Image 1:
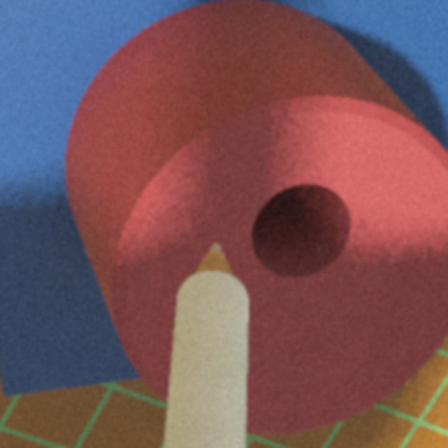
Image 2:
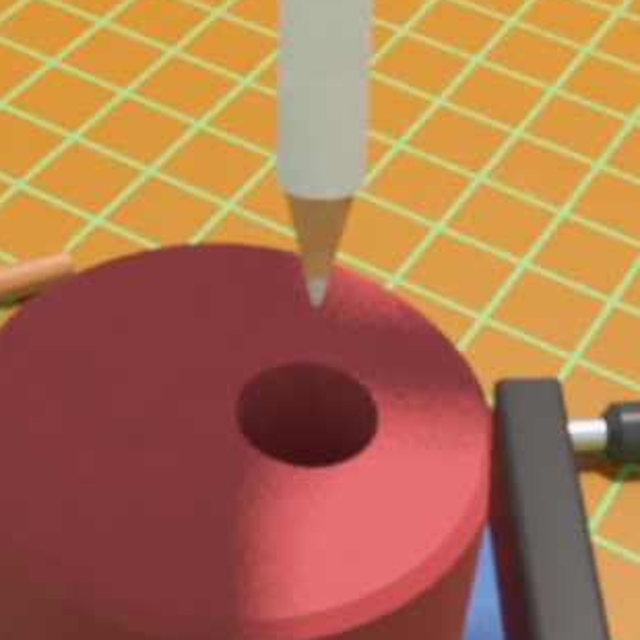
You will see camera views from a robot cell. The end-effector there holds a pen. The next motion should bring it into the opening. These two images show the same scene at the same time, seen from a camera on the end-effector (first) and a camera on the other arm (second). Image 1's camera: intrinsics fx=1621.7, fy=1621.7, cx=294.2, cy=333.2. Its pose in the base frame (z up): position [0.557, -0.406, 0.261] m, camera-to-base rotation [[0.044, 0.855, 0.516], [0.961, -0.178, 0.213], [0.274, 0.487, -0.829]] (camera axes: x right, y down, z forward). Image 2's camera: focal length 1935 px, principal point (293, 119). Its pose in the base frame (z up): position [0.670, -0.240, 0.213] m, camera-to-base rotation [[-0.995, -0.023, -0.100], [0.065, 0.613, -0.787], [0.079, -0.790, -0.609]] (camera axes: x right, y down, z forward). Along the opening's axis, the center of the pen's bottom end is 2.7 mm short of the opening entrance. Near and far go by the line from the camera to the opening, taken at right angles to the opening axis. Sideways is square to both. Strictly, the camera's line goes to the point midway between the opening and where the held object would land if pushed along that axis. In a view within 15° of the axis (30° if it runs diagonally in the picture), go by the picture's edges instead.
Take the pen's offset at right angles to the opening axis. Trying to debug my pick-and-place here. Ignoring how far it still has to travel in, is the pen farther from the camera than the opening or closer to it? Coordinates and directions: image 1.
Closer

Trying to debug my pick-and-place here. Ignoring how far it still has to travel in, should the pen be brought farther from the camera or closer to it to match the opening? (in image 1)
Farther

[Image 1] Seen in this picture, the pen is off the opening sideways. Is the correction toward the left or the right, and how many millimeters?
Toward the right, 10.0 mm

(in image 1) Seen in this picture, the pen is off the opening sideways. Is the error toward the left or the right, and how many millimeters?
Toward the left, 10.0 mm

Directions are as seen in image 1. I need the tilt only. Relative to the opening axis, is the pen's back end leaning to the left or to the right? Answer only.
Left
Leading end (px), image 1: (215, 246)
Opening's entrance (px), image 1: (301, 231)
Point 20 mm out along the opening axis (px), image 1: (350, 307)
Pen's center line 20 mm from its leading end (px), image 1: (210, 337)
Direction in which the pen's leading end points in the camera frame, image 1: [-0.01, -0.55, 0.84]
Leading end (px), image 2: (316, 303)
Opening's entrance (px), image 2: (307, 413)
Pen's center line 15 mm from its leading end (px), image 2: (320, 155)
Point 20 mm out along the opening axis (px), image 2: (327, 245)
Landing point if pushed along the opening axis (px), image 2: (313, 324)
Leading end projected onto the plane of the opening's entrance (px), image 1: (210, 236)
